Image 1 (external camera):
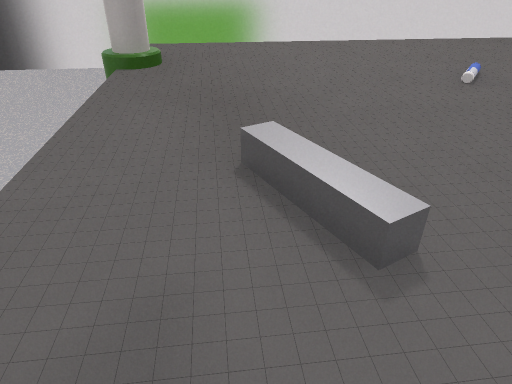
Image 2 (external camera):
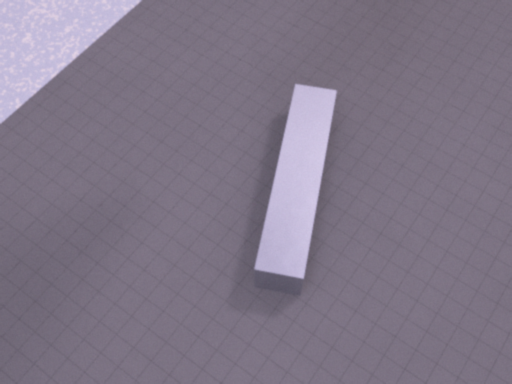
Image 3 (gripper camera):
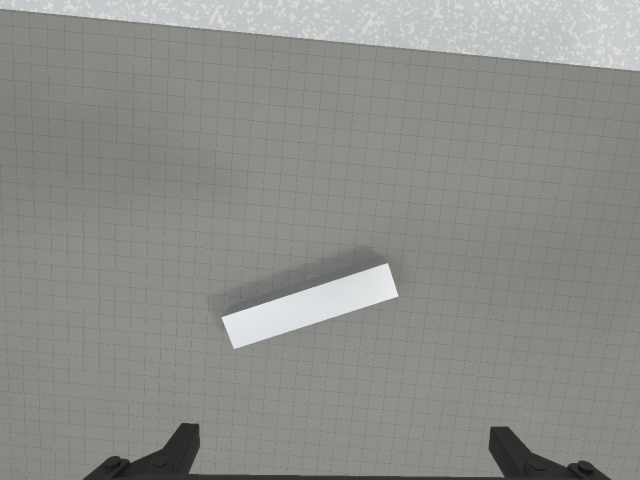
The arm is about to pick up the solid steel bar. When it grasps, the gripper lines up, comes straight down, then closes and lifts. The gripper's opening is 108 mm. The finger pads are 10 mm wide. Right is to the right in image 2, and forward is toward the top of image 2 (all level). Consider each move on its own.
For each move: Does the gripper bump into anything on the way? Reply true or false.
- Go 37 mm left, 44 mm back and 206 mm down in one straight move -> true
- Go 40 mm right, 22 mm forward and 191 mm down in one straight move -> true
